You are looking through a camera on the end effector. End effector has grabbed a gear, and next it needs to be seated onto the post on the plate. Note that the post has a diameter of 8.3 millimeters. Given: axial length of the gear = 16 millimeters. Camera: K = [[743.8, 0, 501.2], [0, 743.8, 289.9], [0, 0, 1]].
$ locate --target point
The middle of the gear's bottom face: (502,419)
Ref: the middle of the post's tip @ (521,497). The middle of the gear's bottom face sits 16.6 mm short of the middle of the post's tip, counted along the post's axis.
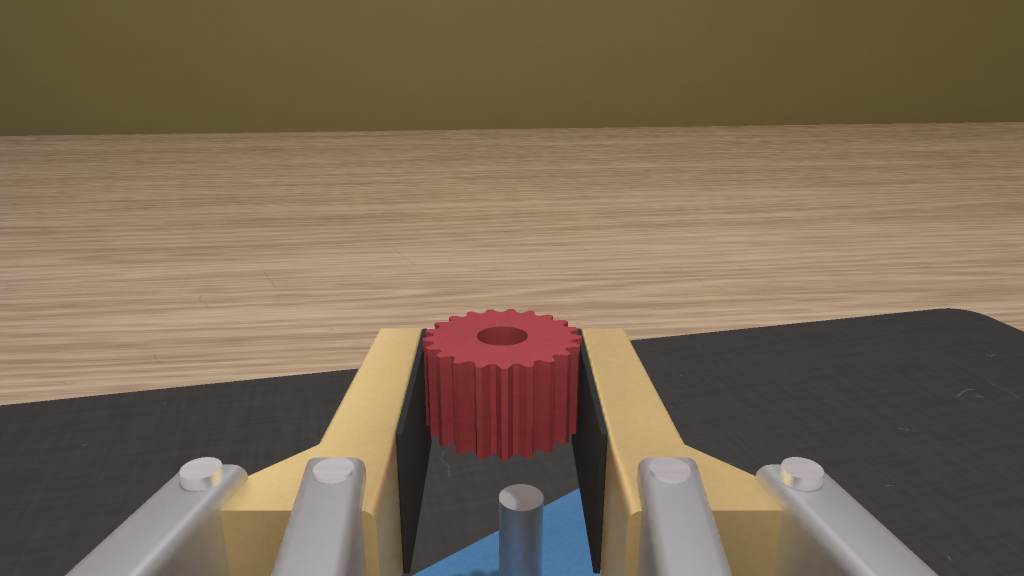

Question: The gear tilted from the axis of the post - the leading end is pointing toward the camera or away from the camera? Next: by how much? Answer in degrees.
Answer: 1° toward

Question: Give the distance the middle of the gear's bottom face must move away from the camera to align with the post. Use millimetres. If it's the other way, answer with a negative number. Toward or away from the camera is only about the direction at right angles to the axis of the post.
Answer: 0.9

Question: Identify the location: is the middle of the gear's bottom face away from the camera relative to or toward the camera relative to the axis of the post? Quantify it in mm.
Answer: 0.9 mm toward

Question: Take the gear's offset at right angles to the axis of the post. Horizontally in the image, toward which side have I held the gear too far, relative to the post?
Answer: The left.

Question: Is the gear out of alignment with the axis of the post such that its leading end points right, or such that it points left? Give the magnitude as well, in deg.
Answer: 0°

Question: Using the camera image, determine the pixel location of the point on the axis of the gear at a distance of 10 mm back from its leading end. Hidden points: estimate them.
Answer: (502,367)

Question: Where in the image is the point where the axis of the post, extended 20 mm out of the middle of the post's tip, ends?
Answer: (522,400)

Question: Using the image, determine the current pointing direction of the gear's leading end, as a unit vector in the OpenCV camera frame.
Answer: [0.01, 0.95, 0.32]

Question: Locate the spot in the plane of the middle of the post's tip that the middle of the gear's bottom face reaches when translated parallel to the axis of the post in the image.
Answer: (502,499)

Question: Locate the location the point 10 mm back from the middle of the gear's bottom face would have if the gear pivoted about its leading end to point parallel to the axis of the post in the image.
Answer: (502,368)

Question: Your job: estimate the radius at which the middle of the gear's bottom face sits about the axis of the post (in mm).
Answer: 3.5
